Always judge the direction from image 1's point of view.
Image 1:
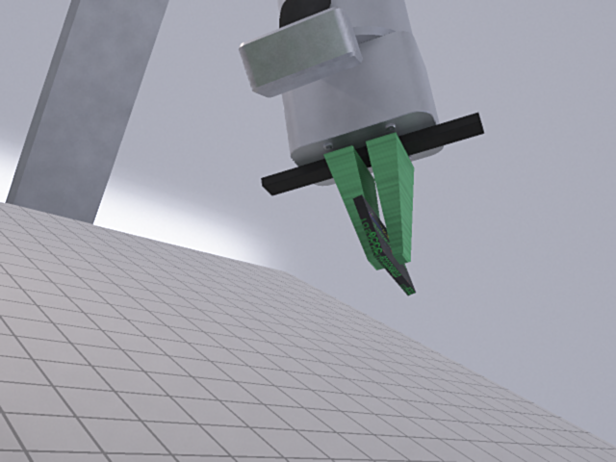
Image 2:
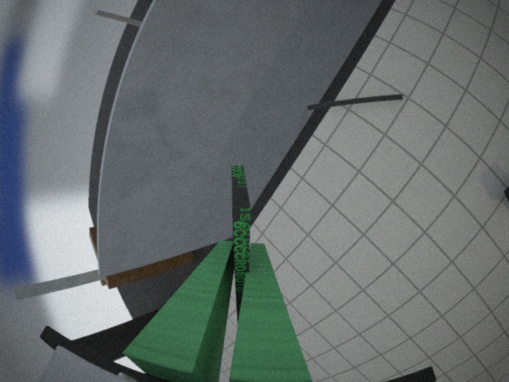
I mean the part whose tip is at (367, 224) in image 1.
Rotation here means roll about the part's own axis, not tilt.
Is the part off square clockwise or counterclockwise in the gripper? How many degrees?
9 degrees counterclockwise
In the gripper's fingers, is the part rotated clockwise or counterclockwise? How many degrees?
9 degrees counterclockwise
